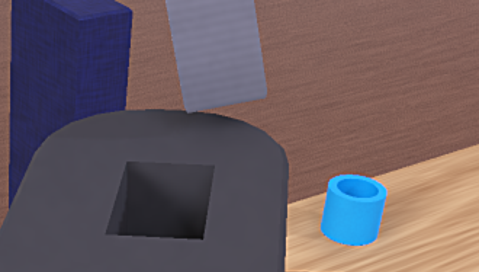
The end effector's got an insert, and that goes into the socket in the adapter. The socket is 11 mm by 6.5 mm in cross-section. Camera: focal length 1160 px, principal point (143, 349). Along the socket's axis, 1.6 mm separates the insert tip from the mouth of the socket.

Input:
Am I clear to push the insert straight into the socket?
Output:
No. Swing the insert's tail end 11° right and 10° to the near side, pivoting on its tip. Turn it 8° clockwise, as seen from its tail end. Move the insert 4.2 mm left and 15.1 mm to the near side. Then push it straight in.

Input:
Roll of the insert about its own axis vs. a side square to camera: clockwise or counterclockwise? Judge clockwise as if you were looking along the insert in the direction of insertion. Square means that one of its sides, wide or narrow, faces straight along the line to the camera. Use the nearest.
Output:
counterclockwise

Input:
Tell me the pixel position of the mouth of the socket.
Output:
(162, 198)

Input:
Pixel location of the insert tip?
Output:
(221, 91)

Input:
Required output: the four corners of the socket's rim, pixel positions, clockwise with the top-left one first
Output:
(126, 161), (214, 165), (203, 239), (104, 234)

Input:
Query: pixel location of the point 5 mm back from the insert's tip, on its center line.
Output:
(211, 27)

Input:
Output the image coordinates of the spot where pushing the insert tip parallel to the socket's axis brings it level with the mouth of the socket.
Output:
(221, 110)

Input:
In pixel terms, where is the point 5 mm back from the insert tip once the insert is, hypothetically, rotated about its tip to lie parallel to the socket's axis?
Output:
(223, 29)
